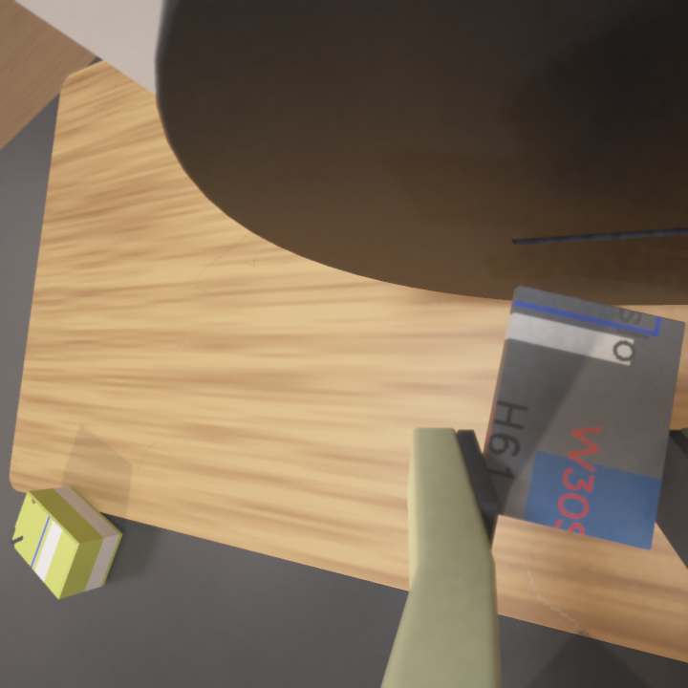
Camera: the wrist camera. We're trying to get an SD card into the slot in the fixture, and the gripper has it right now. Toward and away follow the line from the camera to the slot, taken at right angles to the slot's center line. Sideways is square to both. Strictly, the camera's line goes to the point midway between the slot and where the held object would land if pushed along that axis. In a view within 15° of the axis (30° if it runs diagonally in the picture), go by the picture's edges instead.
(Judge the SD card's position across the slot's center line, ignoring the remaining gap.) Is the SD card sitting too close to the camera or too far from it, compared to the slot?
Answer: Too far
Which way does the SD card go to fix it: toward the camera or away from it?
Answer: Toward the camera, 0.9 mm.
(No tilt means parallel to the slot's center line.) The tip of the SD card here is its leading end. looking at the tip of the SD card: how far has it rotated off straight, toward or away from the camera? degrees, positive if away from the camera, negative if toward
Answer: +5°
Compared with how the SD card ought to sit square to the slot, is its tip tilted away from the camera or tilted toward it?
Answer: Away from the camera
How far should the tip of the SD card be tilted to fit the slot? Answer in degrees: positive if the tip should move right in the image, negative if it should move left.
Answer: -6°
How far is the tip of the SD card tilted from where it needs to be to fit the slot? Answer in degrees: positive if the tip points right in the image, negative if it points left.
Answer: +6°
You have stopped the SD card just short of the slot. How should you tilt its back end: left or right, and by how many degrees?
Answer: Right, 6°
